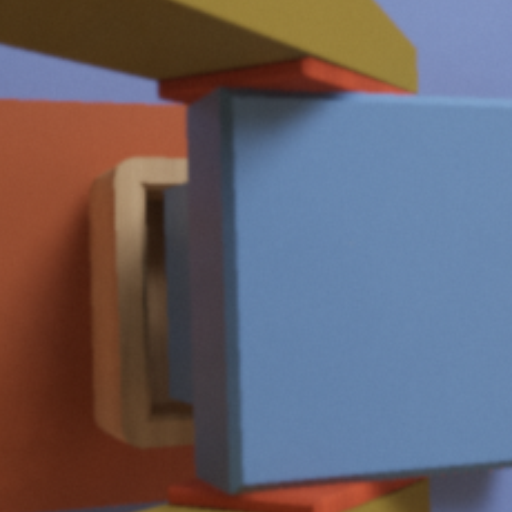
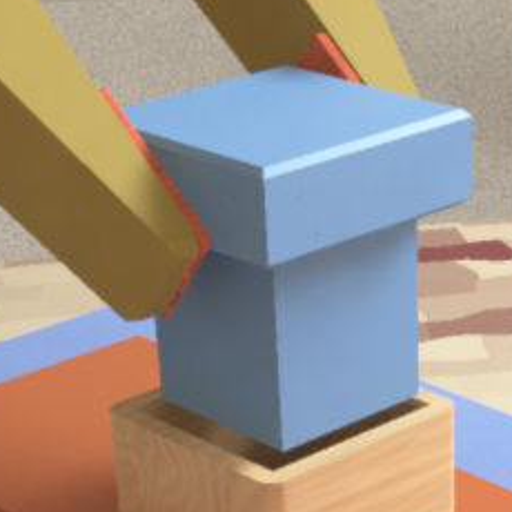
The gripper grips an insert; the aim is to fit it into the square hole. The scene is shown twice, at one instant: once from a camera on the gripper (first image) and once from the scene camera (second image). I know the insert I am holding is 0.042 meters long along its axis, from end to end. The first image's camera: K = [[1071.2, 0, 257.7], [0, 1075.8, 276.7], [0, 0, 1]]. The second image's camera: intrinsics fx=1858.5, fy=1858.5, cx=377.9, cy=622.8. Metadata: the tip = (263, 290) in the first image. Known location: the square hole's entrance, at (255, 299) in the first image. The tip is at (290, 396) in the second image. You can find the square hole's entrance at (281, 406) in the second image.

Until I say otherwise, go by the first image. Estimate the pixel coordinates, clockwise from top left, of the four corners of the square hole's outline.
(145, 188), (351, 190), (357, 402), (151, 415)
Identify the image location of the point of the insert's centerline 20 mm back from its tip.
(322, 288)
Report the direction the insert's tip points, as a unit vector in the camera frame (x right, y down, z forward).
[-0.34, 0.02, 0.94]
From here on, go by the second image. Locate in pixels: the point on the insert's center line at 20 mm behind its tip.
(283, 266)
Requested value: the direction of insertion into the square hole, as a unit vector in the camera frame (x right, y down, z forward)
[0.02, 0.86, 0.51]
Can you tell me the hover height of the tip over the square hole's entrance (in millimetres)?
1.5 mm
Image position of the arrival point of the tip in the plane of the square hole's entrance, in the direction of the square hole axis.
(290, 405)
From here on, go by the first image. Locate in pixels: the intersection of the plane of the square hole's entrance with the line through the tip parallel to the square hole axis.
(259, 291)
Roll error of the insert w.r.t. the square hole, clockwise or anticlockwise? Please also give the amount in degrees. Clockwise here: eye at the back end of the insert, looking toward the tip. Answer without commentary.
0°
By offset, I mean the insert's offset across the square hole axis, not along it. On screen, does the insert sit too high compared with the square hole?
Yes
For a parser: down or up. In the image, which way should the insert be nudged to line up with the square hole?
down
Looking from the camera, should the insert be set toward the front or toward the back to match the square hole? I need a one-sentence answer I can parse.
It should be set toward the front.
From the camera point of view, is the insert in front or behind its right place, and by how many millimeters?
Behind, 0.7 mm
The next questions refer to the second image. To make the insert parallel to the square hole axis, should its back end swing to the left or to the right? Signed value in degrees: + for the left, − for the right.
0
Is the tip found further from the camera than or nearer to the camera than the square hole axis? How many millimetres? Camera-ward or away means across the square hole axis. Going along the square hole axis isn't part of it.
further, 0.2 mm
